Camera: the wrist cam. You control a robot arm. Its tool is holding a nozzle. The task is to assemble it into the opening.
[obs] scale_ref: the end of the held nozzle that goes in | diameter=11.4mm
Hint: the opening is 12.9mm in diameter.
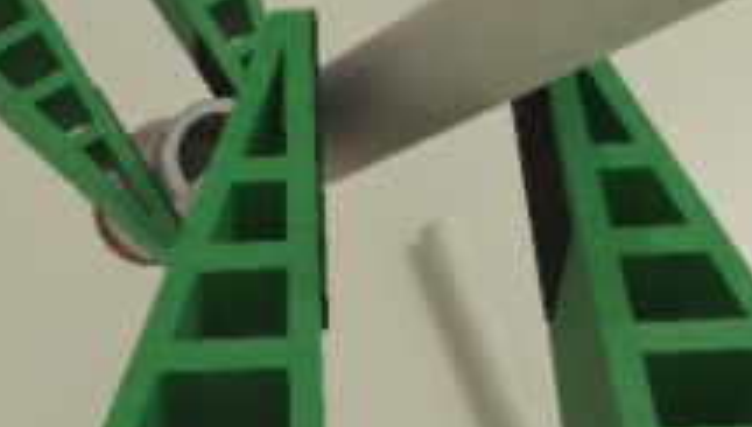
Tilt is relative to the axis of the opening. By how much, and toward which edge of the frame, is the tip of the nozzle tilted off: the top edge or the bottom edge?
10° toward the bottom edge
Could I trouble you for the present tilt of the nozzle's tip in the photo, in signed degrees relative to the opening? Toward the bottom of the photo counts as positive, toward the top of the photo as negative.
+10°
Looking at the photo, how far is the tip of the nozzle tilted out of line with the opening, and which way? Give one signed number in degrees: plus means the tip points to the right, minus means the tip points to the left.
-19°
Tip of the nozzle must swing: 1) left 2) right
2
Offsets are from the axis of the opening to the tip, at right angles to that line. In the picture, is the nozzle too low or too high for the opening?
It's too low in the picture.
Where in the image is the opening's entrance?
(221, 155)
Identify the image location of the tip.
(181, 205)
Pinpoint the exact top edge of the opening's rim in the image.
(222, 111)
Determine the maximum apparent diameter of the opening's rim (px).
88 px
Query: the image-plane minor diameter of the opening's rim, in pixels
87 px
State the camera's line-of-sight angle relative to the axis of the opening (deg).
9°
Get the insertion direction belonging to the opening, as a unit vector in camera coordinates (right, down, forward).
[-0.21, 0.15, 0.97]
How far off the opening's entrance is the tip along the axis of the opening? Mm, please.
Unclear from nearly end-on: roughly 2 to 22 mm. A side view would help.
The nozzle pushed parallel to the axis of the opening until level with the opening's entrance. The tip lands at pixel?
(178, 207)
